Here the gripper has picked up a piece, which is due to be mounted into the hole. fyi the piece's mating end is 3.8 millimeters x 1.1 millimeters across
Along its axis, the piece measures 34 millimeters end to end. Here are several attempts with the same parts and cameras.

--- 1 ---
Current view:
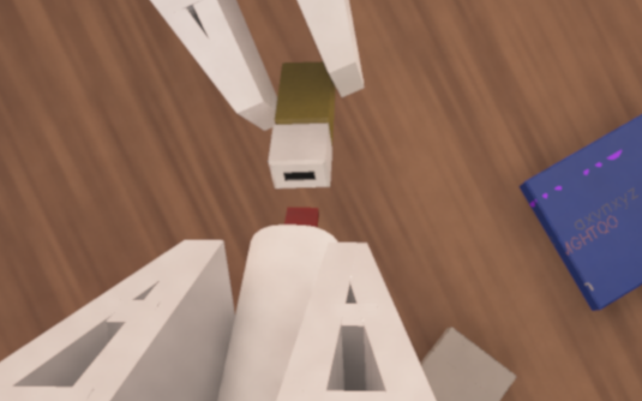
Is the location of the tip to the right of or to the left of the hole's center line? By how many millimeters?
0.9 mm right
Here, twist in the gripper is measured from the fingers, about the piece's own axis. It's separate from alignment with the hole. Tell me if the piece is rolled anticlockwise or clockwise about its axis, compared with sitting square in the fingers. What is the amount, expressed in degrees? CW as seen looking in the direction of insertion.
0°
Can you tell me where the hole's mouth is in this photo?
[299, 176]
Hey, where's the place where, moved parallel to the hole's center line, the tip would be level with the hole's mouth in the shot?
[308, 154]

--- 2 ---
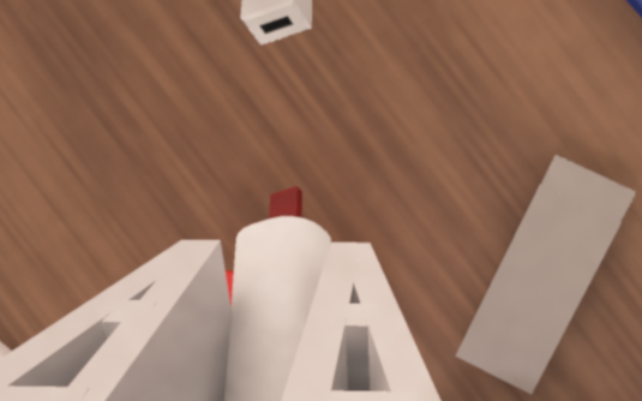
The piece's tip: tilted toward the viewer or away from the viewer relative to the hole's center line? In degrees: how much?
0°
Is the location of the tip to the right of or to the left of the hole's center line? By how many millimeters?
2.2 mm right
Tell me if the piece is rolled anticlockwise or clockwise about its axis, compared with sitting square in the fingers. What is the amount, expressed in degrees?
25° anticlockwise
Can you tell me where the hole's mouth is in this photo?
[276, 25]
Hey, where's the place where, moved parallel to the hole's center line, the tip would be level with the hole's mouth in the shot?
[292, 46]

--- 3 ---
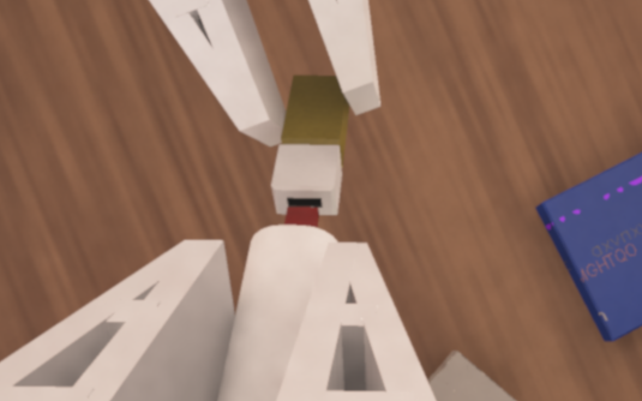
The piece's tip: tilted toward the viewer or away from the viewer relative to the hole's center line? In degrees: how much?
0°
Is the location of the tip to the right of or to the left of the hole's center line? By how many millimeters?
0.0 mm
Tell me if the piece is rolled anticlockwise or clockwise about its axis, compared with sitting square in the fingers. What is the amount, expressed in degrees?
0°
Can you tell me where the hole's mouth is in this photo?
[304, 202]
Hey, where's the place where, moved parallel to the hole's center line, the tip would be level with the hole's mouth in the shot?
[304, 202]

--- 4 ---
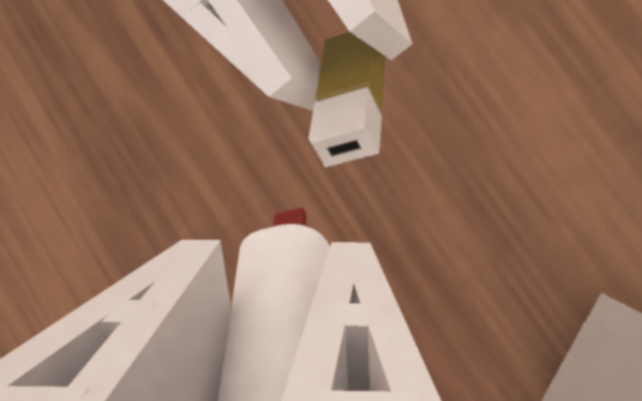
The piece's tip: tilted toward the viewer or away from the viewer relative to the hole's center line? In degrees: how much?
2° away
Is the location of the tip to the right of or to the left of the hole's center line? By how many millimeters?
5.4 mm left
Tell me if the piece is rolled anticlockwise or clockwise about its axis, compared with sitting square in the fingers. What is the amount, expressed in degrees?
16° anticlockwise
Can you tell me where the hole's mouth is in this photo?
[344, 148]
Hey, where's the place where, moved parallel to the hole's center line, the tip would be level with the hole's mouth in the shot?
[298, 164]

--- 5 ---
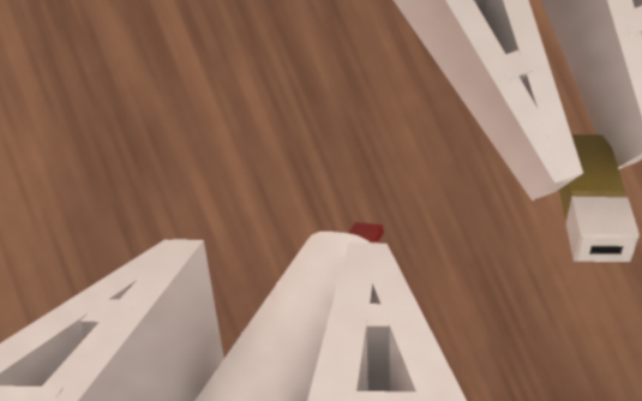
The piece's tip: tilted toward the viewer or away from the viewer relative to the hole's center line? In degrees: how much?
3° away
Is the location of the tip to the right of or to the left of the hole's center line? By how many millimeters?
29.4 mm left
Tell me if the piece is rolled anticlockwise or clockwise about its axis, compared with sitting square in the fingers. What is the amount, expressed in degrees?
12° anticlockwise
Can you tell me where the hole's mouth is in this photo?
[606, 250]
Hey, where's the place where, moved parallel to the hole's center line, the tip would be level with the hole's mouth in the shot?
[370, 216]
